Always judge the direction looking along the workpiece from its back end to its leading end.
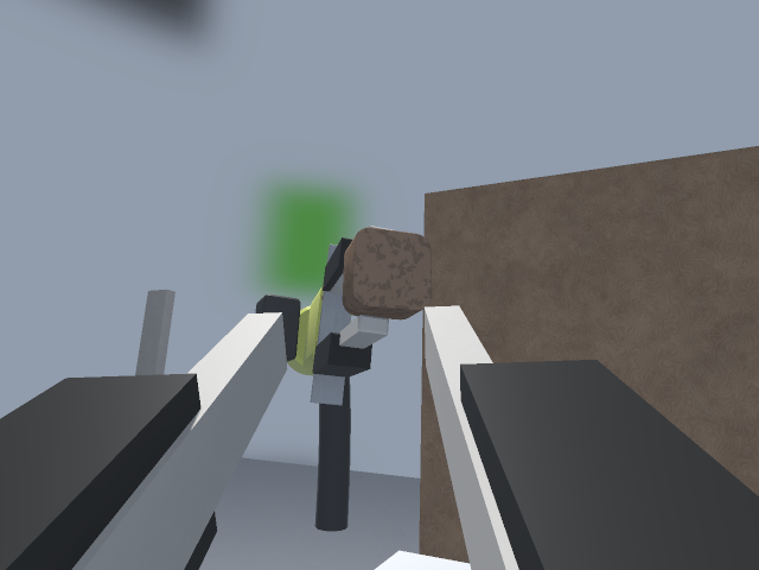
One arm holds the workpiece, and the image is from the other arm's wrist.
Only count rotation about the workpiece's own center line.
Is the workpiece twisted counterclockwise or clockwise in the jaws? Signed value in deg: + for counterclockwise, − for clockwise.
-3.6
